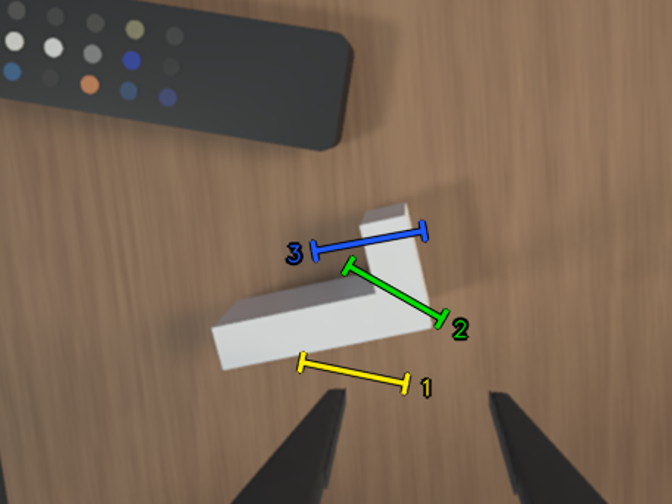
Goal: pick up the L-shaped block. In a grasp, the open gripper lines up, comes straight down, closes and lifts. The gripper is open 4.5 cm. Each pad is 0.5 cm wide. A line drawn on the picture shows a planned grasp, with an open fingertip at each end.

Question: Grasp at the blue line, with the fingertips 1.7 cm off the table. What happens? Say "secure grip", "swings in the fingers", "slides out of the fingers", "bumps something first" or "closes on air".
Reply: secure grip
